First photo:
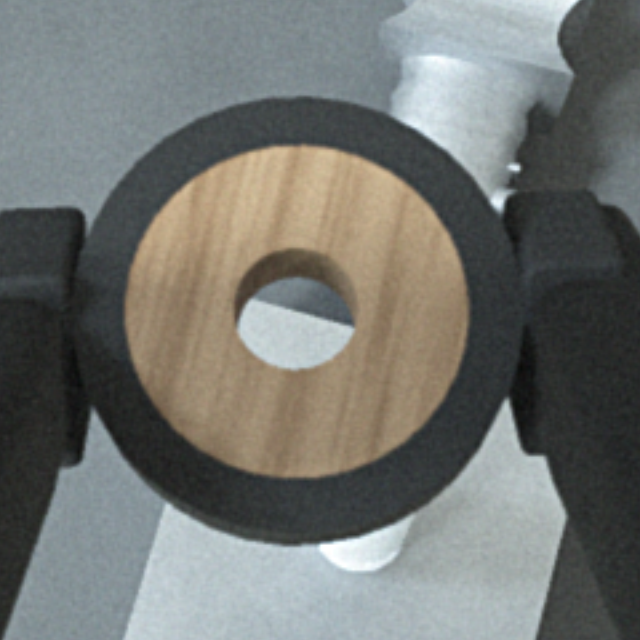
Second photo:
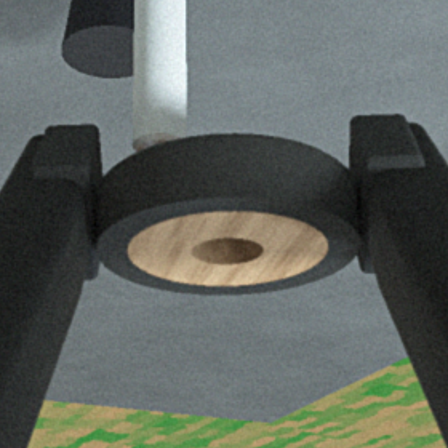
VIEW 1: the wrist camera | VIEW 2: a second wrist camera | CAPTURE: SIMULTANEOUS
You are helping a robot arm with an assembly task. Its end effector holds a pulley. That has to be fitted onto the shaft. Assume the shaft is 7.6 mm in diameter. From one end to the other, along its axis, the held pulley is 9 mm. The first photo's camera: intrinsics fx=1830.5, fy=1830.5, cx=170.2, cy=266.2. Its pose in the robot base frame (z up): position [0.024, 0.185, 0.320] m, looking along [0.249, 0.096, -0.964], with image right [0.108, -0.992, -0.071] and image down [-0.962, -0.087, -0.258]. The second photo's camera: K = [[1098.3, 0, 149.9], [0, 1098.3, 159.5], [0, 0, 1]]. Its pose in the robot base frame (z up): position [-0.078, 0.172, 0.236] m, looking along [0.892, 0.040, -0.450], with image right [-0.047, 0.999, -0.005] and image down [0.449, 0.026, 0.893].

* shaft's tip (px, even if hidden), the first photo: (402, 348)
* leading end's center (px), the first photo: (296, 334)
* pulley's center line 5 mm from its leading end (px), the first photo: (295, 320)
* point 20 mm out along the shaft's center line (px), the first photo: (416, 290)
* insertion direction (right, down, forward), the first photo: [0.07, 0.26, 0.96]
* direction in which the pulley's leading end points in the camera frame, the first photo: [0.07, 0.26, 0.96]
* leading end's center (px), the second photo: (225, 189)
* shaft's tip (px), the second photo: (159, 150)
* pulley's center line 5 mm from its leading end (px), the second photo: (226, 223)
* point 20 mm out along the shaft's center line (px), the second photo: (159, 285)
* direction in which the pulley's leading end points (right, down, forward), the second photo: [0.00, -0.90, 0.44]
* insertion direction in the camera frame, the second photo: [0.01, -0.89, 0.45]
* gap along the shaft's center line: 6 mm
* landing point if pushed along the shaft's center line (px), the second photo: (224, 148)
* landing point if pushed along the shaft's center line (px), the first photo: (296, 351)
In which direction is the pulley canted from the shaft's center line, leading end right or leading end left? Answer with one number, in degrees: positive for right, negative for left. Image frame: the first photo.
0
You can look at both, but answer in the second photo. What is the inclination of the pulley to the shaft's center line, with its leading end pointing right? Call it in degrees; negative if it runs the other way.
0
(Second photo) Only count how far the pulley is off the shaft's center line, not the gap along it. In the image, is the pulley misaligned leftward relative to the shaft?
No
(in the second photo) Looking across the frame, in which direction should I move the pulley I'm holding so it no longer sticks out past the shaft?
To the left.
